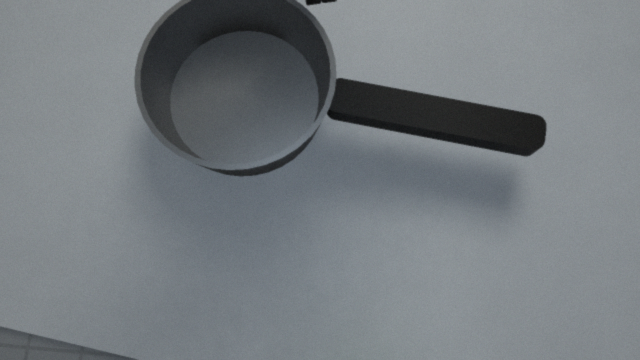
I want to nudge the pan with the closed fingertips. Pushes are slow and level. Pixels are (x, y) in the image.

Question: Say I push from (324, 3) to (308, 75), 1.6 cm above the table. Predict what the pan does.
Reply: It slides, and turns clockwise by about 15° (seen from above).
